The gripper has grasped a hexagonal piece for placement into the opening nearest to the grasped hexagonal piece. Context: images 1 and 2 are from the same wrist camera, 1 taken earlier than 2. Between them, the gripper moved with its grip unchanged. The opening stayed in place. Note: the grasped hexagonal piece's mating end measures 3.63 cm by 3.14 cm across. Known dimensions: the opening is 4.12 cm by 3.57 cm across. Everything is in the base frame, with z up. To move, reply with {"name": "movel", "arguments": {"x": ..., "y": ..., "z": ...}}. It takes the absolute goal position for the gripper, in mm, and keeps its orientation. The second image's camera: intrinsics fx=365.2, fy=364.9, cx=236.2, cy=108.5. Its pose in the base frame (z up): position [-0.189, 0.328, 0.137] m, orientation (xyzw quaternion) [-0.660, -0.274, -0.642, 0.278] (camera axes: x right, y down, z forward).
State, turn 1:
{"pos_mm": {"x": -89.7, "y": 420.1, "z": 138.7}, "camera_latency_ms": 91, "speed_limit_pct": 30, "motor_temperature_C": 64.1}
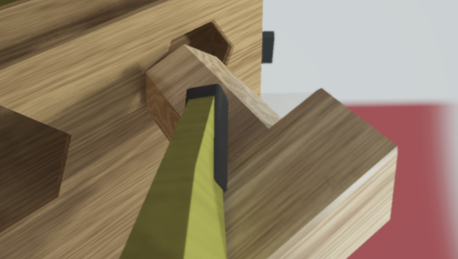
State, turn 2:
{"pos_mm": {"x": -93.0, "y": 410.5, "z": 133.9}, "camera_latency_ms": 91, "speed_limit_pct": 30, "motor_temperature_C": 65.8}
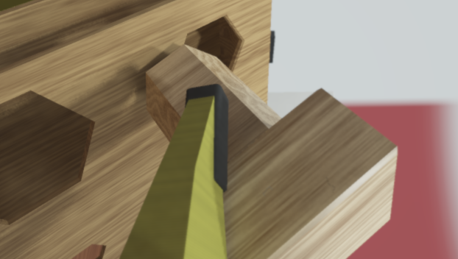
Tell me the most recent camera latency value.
91 ms
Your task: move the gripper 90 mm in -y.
{"name": "movel", "arguments": {"x": -93.0, "y": 320.5, "z": 133.9}}
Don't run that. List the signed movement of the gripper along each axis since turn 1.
{"x": -3.3, "y": -9.6, "z": -4.8}
